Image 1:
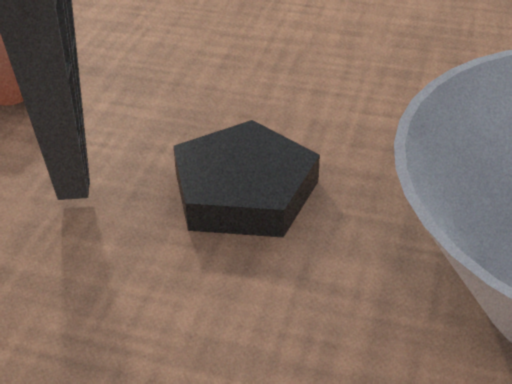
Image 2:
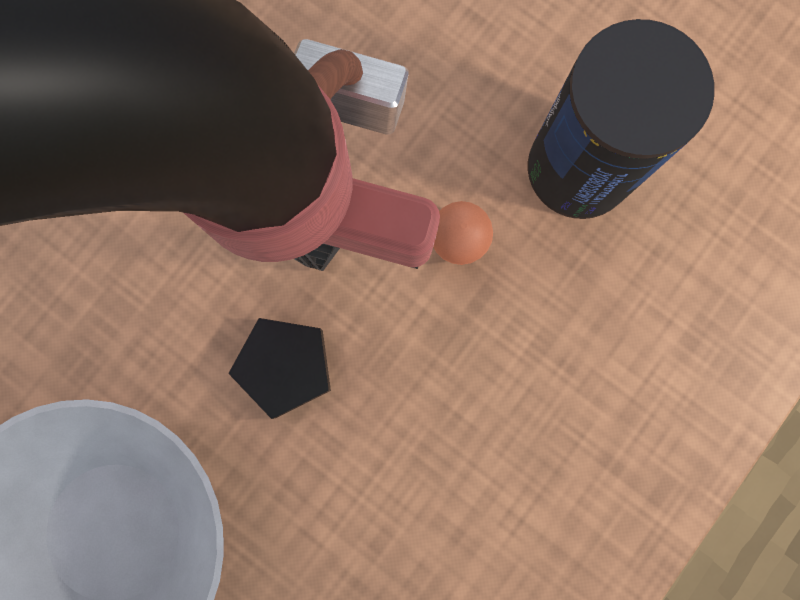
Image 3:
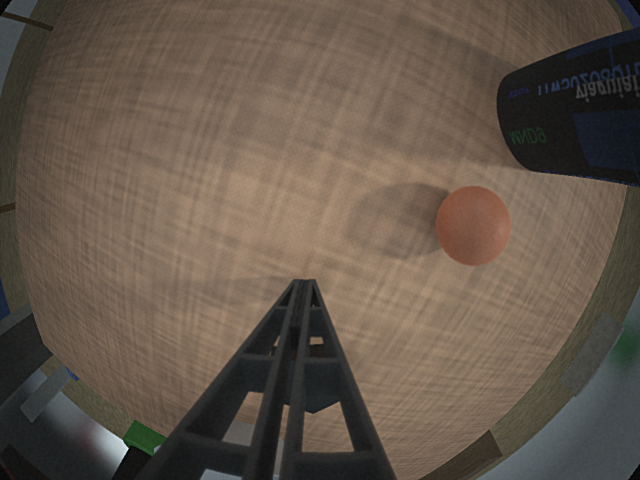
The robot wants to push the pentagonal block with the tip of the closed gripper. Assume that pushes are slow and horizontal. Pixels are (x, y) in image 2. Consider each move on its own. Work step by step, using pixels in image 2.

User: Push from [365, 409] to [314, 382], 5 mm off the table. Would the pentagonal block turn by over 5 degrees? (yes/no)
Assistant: Center of mass: [283, 366]
The line of the push goes through the center of mass.
That leaves almost no lever to turn it.
Answer: no

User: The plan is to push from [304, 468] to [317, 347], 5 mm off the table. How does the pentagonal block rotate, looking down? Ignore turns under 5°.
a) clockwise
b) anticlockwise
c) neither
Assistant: Center of mass: [283, 366]
Looking along the push, its line passes 19 mm right of the center of mass.
Pushing on the right turns it counterclockwise.
Answer: b

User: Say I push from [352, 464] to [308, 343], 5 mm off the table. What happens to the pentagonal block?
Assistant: Center of mass: [283, 366]
Looking along the push, its line passes 19 mm right of the center of mass.
Pushing on the right turns it counterclockwise.
Answer: It slides, and turns counterclockwise by about 50° (seen from above).

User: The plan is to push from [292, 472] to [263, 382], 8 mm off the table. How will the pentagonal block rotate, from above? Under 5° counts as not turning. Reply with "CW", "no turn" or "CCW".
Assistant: Center of mass: [283, 366]
Looking along the push, its line passes 14 mm left of the center of mass.
Pushing on the left turns it clockwise.
Answer: CW

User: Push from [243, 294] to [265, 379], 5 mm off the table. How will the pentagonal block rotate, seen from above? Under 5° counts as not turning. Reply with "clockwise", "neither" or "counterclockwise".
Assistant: Center of mass: [283, 366]
Looking along the push, its line passes 13 mm right of the center of mass.
Pushing on the right turns it counterclockwise.
Answer: counterclockwise
